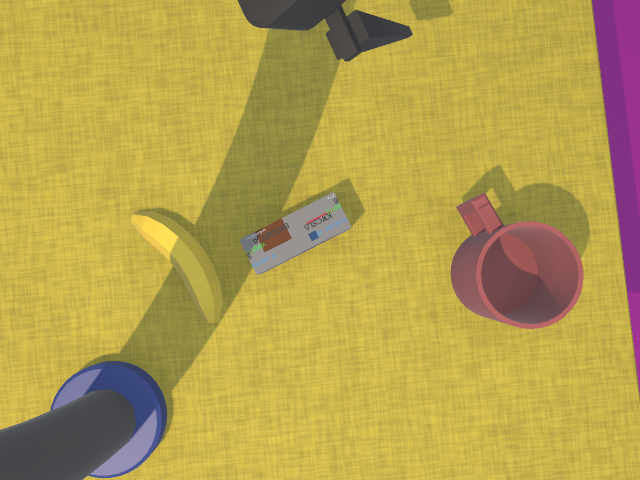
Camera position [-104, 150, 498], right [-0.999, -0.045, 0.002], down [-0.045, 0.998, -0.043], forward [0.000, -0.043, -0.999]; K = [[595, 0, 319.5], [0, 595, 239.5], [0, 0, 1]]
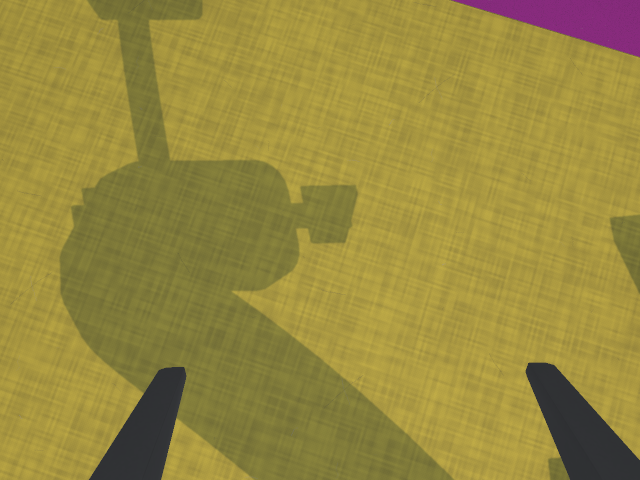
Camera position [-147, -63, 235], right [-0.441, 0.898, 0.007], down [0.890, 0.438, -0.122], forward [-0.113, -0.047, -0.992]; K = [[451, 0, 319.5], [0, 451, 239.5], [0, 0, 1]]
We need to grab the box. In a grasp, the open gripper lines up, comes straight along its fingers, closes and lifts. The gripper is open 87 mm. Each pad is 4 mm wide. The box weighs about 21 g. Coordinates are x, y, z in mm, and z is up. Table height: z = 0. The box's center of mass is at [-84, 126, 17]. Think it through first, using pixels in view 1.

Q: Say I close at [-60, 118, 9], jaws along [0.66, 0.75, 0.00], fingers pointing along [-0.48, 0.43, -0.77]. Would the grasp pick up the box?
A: Open fingertips: [229, 262] and [303, 186]
Their height above the table: 9 mm
Way in: clear.
The fingers overlap it by 9 mm from their tips.
They meet a corner or a slope.
That's too steep for friction to hold.
Answer: No.
